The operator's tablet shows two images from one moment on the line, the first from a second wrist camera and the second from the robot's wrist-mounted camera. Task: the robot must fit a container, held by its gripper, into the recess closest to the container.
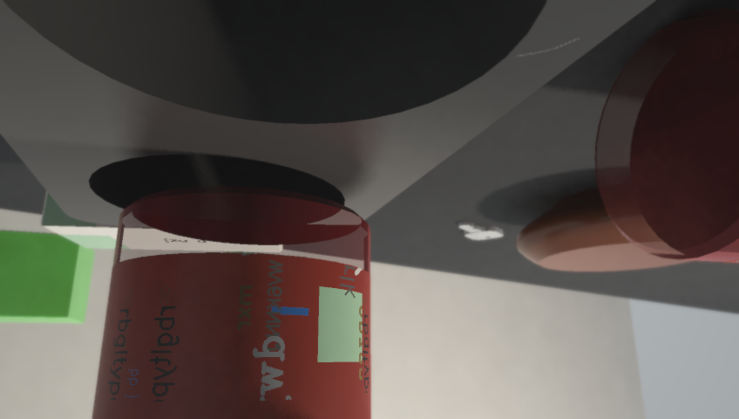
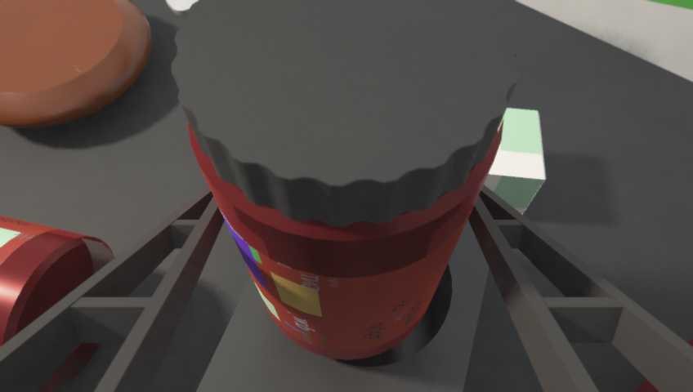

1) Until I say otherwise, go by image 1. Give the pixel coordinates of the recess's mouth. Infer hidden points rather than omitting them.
(224, 200)

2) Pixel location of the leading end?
(251, 221)

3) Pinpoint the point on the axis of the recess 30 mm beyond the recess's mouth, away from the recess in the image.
(214, 323)

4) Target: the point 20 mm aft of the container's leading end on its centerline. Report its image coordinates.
(246, 304)

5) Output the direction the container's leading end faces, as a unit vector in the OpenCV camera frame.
[0.00, -0.96, 0.28]

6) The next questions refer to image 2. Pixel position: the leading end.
(347, 273)

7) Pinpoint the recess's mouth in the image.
(367, 278)

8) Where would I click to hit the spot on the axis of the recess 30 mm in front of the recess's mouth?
(370, 242)

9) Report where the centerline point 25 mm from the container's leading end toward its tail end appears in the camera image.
(346, 242)

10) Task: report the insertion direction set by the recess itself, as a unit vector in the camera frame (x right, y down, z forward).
[0.00, 0.51, 0.86]

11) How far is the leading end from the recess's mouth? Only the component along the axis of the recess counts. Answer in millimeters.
6 mm

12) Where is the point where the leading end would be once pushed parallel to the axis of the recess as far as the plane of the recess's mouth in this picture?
(347, 279)

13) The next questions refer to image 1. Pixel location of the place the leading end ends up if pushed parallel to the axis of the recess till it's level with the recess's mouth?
(252, 199)

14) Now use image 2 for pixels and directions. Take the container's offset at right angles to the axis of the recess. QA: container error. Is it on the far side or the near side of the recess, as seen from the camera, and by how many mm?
Near side, 1 mm

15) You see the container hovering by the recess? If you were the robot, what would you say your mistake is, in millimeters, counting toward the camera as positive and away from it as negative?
+1 mm

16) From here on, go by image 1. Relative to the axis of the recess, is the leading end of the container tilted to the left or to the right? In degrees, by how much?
0°
